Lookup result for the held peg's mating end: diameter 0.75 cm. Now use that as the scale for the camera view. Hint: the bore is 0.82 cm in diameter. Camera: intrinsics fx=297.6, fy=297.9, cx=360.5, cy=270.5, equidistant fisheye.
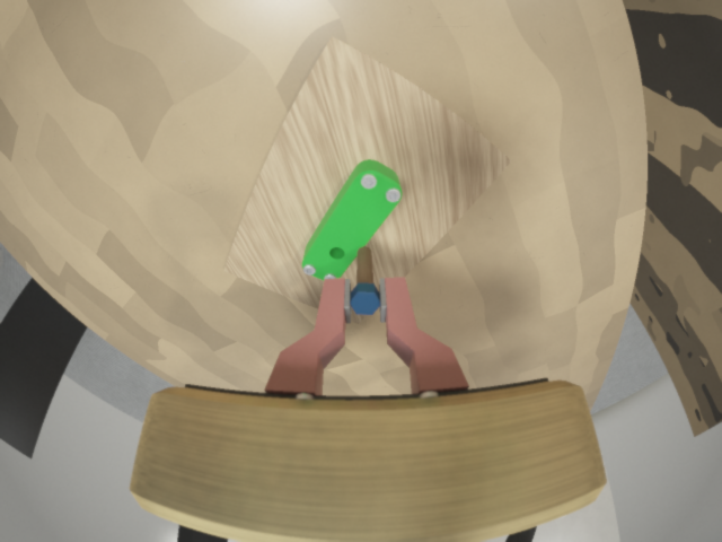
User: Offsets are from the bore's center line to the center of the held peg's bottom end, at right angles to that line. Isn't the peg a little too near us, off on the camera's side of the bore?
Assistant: Yes
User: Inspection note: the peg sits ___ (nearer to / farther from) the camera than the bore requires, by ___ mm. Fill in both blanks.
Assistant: Nearer to, 3.7 mm
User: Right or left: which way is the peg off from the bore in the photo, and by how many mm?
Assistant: Right, 14.3 mm
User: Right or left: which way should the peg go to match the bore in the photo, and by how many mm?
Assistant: Left, 14.3 mm
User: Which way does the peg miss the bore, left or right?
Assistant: right
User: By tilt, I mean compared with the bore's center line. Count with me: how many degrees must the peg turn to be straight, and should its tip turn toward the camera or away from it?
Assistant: 12 degrees, toward the camera.
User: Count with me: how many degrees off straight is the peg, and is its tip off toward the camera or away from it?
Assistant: 12 degrees, away from the camera.
